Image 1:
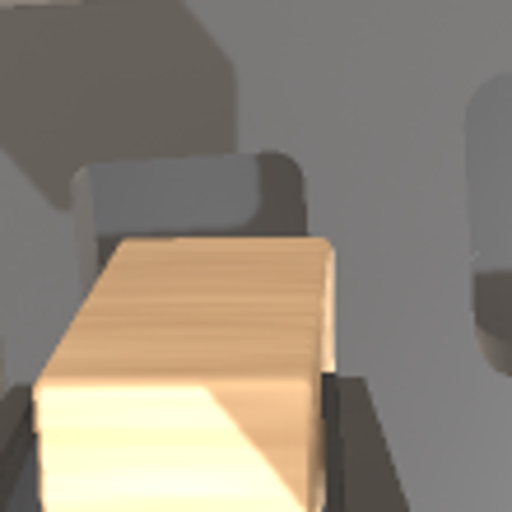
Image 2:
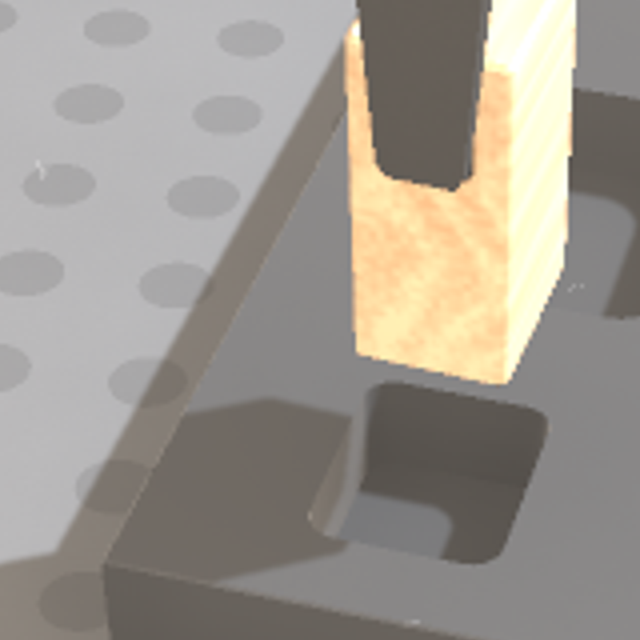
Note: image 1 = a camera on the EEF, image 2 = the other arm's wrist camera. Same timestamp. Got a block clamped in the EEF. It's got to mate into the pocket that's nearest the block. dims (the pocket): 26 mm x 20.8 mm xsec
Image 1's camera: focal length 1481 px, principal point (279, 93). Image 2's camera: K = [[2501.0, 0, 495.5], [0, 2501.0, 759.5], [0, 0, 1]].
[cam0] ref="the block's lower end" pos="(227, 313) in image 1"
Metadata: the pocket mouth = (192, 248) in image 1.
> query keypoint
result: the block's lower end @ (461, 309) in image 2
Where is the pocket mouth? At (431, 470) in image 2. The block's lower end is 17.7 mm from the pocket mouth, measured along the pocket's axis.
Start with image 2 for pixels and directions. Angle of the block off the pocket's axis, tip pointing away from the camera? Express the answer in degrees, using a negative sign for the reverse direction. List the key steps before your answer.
Tip at (461, 309)
10 mm back along its center line: (462, 229)
If it were straight, that would be at (463, 227)
The difference has a component of 1.6 px towards the camera
At about 6.05 px/mm, that's 1.6 / 6.05 = 0.3 mm
Its tail end leans asin(0.3 / 10) = 2° that way, so its tip points away from the camera
Answer: 2

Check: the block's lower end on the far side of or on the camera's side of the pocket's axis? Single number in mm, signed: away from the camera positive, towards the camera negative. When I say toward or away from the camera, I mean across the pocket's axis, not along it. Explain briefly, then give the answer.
Image 2: tip at (461, 309), pocket at (431, 470)
Image 1: tip at (227, 313), pocket at (192, 248)
Let g be the gap along the axis, d the offset away from image 2's camera, and s the offset to the right in image 2
s ≈ 2.8 mm
In image 2 it looks 16.3 mm out along the axis: 0.75 g + 0.66 d = 16.3
In image 1 it looks 5.1 mm out along the axis: 0.32 g - 0.58 d + 0.75 s = 5.1
Solving: g = 17.7 mm, d = 4.6 mm
Answer: 4.6
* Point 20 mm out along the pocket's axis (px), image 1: (171, 310)
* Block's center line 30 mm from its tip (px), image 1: (186, 443)
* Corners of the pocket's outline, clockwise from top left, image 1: (67, 164), (302, 149), (315, 330), (86, 342)
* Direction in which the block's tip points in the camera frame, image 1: [0.07, -0.20, 0.98]
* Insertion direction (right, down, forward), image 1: [0.04, -0.20, 0.98]
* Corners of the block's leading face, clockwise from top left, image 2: (423, 236), (559, 265), (502, 386), (359, 354)
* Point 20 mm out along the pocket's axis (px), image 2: (433, 318)
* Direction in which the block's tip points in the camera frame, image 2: [-0.02, 0.65, 0.76]
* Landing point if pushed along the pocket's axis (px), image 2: (458, 442)
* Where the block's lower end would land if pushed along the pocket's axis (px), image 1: (239, 258)
